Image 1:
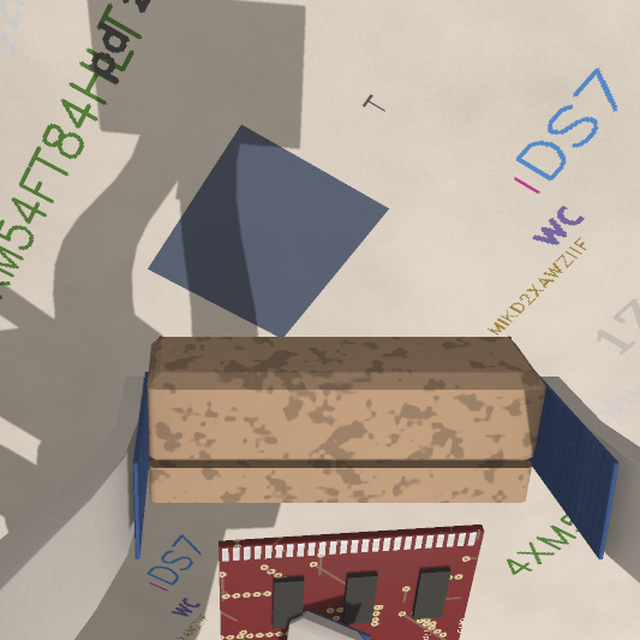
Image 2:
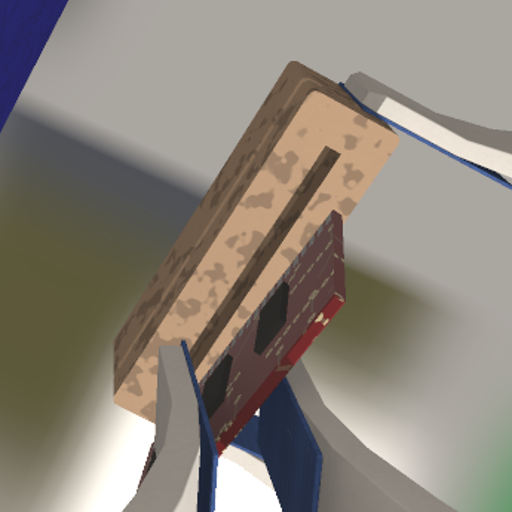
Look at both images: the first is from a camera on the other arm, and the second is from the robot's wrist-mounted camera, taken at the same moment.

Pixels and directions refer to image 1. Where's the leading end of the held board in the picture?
(351, 535)
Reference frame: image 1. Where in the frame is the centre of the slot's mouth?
(331, 473)
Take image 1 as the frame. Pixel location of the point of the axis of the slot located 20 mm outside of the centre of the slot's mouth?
(325, 562)
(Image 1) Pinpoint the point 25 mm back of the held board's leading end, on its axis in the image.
(342, 617)
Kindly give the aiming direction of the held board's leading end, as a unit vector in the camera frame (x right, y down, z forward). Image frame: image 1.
[-0.03, -0.83, -0.56]
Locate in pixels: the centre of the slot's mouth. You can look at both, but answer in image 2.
(248, 277)
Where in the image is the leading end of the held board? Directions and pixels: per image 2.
(241, 335)
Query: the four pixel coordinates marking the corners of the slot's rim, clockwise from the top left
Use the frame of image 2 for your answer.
(325, 145), (341, 154), (178, 396), (163, 389)
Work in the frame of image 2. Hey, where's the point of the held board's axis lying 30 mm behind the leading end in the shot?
(224, 424)
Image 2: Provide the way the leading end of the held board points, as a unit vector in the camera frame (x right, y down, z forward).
[0.26, -0.28, 0.93]
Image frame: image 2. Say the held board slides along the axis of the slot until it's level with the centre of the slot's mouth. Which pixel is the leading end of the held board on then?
(232, 298)
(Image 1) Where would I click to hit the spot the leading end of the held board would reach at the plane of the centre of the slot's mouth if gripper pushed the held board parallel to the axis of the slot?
(357, 472)
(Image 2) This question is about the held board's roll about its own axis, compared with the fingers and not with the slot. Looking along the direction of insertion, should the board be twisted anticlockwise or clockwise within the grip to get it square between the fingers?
anticlockwise
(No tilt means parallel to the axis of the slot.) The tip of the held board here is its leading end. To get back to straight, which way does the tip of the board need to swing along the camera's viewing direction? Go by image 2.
Toward the camera
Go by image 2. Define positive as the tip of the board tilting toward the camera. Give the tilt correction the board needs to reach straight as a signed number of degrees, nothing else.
6
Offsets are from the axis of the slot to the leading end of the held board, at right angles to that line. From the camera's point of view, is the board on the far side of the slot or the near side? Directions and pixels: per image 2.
The far side
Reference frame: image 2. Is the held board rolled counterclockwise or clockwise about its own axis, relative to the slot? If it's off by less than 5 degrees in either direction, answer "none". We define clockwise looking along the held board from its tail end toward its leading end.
none
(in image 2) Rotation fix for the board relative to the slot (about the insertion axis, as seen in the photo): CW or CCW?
CCW
